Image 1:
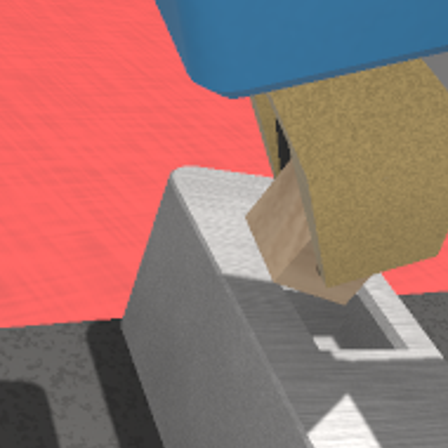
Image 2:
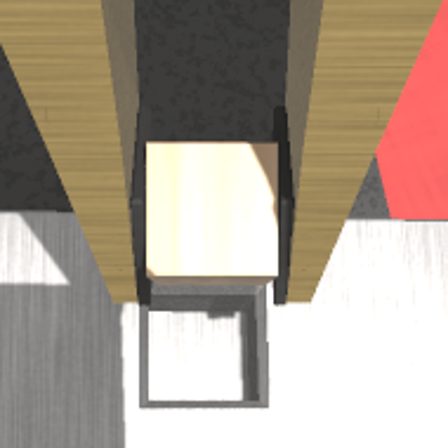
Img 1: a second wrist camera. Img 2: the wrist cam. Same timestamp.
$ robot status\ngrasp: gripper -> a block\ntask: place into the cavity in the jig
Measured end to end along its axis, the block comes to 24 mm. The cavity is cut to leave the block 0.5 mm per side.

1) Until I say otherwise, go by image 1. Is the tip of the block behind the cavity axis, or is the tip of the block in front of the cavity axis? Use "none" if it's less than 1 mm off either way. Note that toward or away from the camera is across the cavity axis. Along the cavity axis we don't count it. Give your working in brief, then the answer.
Image 1: lower end at (294, 261), cavity at (343, 314)
Image 2: lower end at (212, 230), cavity at (204, 345)
Let g be the gap along the axis, d the offset away from image 1's camera, and s the offset to the right in image 1
s ≈ -10.8 mm
In image 1 it looks 3.9 mm out along the axis: 0.86 g + 0.51 d + 0.02 s = 3.9
In image 2 it looks -5.2 mm across the axis (right is positive): 0.97 d - 0.25 s = -5.2
Solving: g = 9.6 mm, d = -8.1 mm
So: In front
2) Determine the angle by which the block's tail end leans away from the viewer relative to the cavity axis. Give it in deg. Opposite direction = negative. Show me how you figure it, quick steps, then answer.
If it were straight, the block would be seen about 61° from end-on
It's seen about 65° from end-on
Its tail end leans 65 - 61 = 4° away from the viewer, so its lower end points toward the viewer
So: 4
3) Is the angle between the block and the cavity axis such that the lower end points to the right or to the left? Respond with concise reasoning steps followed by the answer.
Lower end at (294, 261)
10 mm back along its center line: (333, 215)
If it were straight, that would be at (317, 208)
The difference has a component of 17.6 px to the right
At about 6.7 px/mm, that's 17.6 / 6.7 = 2.6 mm
Its tail end leans asin(2.6 / 10) = 15° that way, so its lower end points to the left
So: Left
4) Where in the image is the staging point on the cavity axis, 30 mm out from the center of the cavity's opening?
(418, 162)
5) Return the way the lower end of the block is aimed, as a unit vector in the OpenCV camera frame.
[-0.62, 0.68, 0.39]
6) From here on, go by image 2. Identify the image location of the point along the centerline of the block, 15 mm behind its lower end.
(212, 218)
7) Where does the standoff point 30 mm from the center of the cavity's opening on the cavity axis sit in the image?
(231, 282)
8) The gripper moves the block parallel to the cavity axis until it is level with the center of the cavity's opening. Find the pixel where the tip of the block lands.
(204, 253)
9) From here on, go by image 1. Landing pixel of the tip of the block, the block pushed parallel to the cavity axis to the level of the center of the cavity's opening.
(272, 310)
